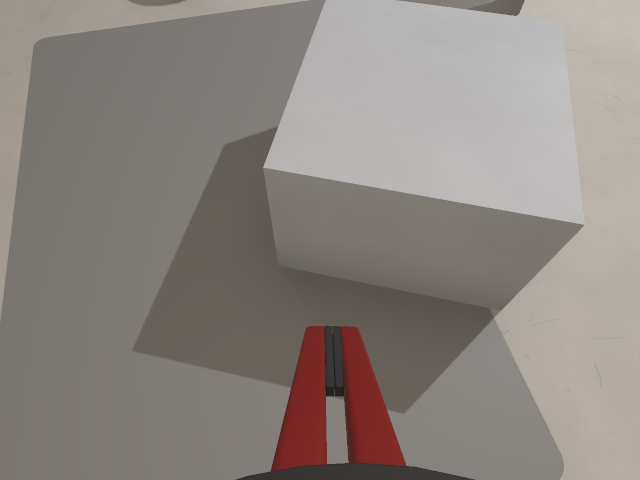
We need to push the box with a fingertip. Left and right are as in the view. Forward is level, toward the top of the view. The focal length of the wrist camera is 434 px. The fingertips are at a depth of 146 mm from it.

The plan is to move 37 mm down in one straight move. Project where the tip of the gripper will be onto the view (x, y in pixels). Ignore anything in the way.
(329, 360)

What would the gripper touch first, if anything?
Nothing

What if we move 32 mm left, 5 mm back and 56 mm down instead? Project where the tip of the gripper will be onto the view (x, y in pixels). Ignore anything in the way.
(254, 383)

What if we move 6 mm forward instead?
(331, 313)

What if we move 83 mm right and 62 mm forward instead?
(532, 185)

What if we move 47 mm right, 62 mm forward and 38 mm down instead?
(425, 233)

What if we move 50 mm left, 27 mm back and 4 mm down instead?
(170, 419)

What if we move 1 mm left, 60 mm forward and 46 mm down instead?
(325, 246)
